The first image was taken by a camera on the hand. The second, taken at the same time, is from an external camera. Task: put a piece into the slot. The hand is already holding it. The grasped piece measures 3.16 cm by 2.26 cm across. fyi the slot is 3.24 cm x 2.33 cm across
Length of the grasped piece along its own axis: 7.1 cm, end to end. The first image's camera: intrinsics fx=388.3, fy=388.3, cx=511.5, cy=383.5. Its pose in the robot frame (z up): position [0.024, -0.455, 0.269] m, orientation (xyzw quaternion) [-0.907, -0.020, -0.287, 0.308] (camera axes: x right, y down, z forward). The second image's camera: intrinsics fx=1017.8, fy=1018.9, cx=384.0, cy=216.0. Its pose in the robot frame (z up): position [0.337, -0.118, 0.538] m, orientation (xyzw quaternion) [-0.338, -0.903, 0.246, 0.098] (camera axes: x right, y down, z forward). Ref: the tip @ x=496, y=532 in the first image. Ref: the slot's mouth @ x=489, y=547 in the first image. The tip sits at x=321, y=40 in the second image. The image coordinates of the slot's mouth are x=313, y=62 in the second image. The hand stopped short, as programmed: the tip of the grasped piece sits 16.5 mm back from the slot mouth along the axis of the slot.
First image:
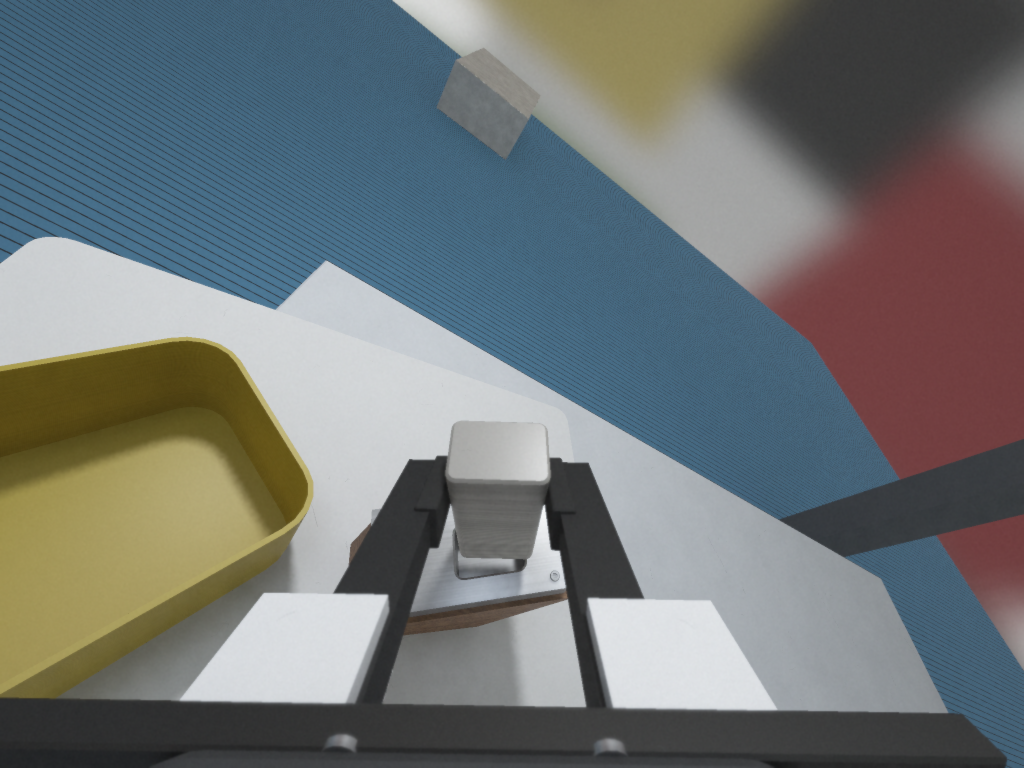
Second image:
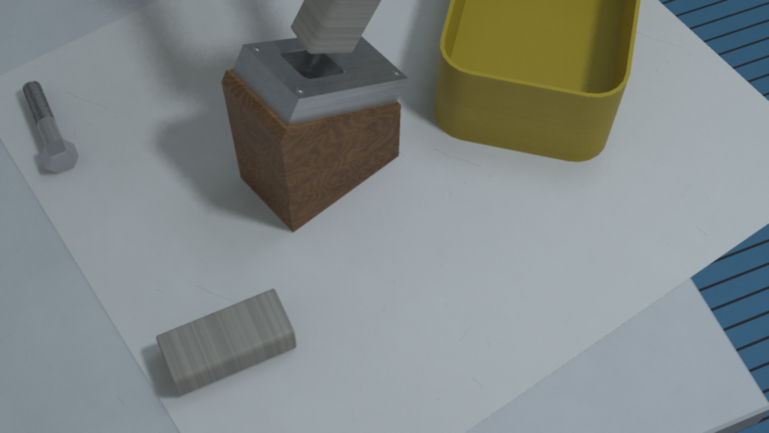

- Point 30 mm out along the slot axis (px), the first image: x=487, y=530
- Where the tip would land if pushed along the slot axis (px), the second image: x=310, y=65
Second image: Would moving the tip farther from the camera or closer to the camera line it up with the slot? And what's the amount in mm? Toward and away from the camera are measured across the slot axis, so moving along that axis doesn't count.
4.5 mm farther
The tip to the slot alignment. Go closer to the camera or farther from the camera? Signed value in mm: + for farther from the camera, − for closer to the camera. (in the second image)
4.5
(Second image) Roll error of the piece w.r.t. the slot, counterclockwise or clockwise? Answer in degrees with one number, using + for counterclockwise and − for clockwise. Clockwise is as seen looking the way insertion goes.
-9
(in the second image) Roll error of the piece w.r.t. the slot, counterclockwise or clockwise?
Clockwise
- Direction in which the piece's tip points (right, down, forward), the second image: [-0.44, 0.65, 0.61]
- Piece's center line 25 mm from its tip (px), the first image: x=497, y=509
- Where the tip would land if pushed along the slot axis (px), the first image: x=497, y=541
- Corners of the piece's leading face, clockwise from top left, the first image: x=465, y=509, x=529, y=511, x=530, y=557, x=461, y=556
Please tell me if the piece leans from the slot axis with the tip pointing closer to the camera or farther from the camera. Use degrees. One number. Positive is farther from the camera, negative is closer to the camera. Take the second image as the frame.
5
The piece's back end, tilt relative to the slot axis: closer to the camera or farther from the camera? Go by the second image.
Closer
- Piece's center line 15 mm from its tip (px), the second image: x=332, y=18
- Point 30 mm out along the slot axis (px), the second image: x=333, y=16
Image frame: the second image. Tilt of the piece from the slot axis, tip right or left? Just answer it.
Left
